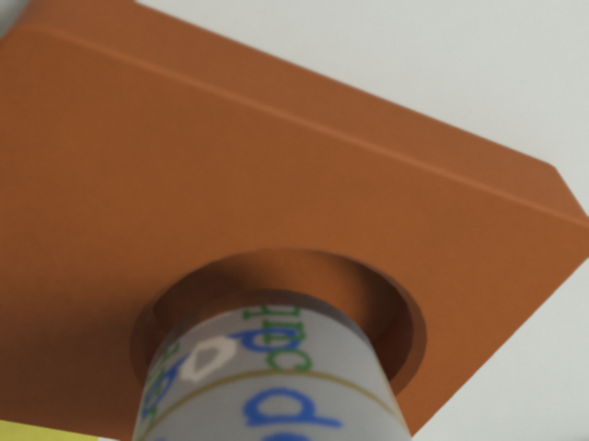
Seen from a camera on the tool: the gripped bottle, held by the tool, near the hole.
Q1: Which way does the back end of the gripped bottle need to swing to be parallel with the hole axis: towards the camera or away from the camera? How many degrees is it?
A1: away, 21°
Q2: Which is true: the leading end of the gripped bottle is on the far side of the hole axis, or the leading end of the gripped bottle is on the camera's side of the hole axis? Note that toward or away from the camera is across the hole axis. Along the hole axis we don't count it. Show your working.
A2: Leading end at [264, 389], hole at [280, 356]
Gap along the axis ≈ 7.5 mm
Pushed straight in, it lands at [263, 354]
Its miss has a component of 3.4 px towards the camera
Scale that way ≈ 3.5 px/mm
Offset = 3.4 / 3.5 = 1.0 mm
Answer: camera's side
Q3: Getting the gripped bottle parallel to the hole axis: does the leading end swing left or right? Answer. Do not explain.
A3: right
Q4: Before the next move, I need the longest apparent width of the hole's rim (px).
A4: 275 px
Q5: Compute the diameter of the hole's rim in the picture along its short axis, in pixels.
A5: 174 px
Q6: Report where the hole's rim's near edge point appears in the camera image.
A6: [277, 257]
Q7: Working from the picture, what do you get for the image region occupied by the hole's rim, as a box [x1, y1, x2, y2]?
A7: [142, 257, 415, 432]
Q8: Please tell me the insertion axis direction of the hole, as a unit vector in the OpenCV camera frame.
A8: [-0.07, -0.63, 0.77]
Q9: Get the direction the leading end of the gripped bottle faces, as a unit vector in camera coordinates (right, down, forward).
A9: [-0.10, -0.31, 0.94]
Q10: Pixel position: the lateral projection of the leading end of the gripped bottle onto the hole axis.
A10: [282, 392]
